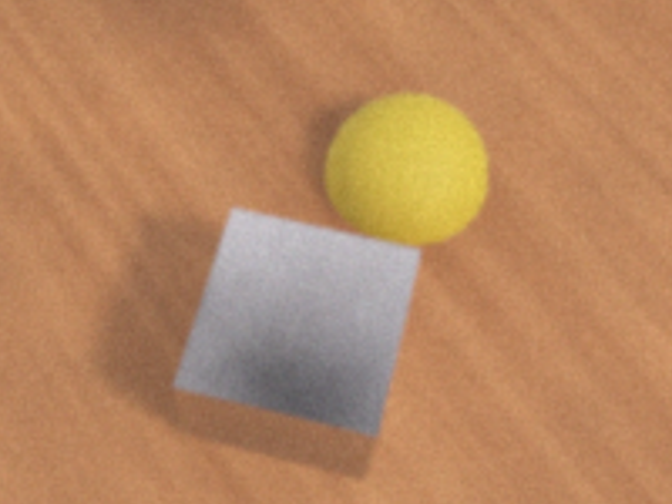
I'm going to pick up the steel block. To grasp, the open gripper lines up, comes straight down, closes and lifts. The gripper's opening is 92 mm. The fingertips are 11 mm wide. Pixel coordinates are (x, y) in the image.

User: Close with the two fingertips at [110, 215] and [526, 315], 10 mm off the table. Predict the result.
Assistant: It's held firmly, and lifts cleanly.
